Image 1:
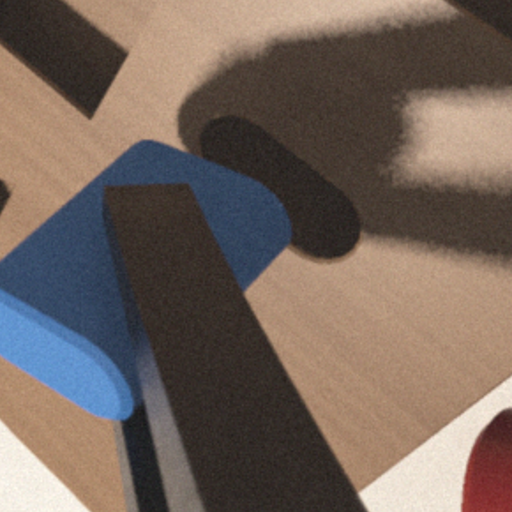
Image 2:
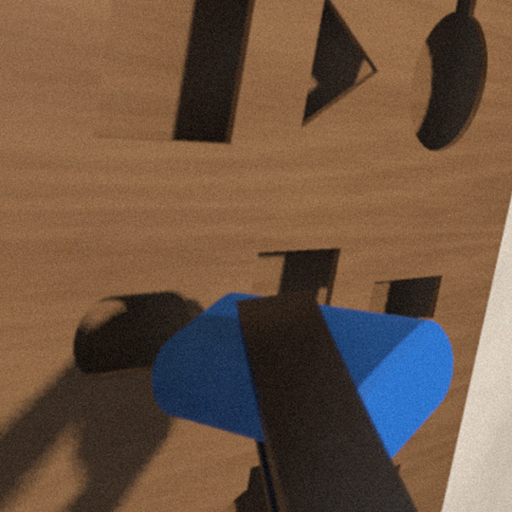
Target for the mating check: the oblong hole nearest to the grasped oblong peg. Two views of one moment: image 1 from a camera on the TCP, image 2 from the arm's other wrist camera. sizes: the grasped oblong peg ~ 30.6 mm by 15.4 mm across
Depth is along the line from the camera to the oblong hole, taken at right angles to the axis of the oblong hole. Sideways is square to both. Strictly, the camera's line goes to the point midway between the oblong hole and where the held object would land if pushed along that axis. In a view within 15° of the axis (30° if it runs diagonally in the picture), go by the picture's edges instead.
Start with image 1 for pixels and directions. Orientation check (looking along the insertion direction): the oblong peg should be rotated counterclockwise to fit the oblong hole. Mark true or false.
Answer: False
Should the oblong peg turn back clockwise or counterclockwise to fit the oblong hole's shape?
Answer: clockwise
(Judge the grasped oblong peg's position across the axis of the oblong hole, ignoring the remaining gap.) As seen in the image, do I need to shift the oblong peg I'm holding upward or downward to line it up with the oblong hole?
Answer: downward
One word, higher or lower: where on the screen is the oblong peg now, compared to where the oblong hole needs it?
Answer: higher
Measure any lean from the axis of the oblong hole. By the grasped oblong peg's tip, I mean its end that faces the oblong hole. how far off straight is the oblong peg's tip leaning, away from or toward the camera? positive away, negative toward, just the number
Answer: -10°
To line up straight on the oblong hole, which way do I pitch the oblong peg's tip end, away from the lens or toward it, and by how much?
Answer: Away from the lens, 10°
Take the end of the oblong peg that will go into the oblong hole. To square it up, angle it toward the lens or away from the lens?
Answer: Away from the lens
